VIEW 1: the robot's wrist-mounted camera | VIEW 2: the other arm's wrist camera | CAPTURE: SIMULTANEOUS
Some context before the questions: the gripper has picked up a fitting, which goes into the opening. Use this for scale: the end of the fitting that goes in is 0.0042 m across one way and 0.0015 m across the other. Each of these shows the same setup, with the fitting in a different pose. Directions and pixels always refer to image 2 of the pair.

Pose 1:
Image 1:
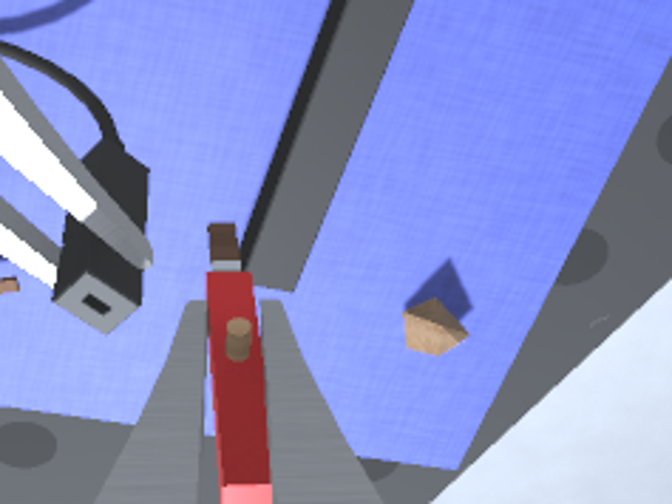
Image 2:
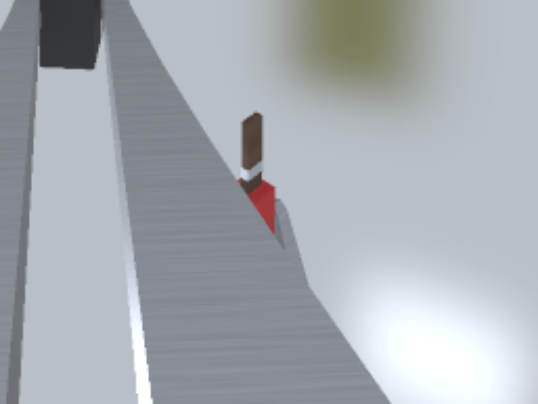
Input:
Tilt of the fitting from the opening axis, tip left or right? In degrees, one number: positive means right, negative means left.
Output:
-1
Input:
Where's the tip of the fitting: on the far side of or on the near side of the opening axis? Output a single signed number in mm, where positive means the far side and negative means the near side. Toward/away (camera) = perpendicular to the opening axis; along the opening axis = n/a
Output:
-1.7
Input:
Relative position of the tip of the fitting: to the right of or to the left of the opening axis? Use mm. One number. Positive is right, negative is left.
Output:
32.1
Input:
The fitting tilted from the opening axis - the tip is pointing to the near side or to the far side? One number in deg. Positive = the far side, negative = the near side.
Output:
-2

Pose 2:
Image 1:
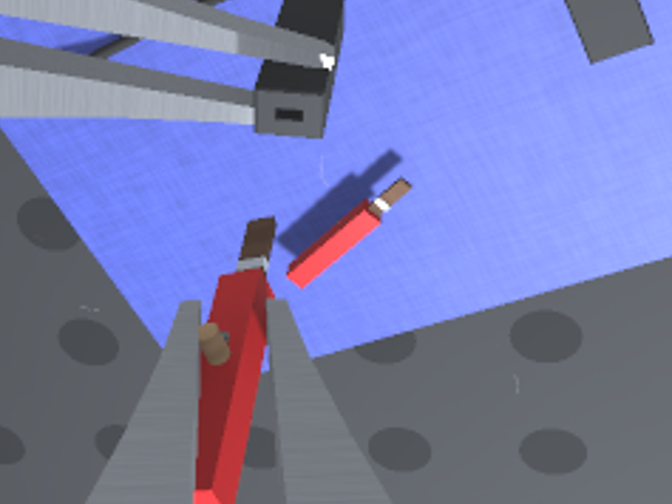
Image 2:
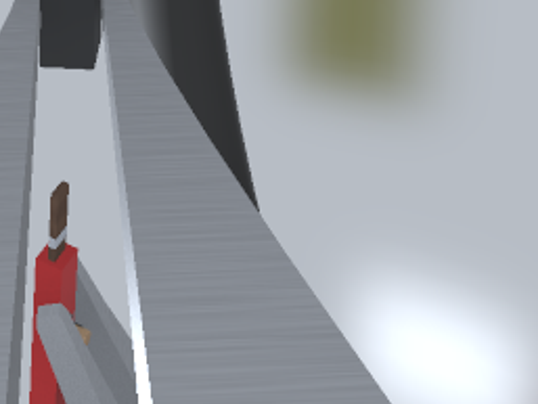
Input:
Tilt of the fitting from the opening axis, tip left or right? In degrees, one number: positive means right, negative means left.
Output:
3
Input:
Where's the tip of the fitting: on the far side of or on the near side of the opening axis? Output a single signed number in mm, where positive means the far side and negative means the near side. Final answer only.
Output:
0.2
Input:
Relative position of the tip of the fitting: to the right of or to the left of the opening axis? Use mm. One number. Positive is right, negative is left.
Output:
-2.5
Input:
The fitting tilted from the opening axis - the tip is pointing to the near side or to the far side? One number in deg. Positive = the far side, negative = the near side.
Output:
-1
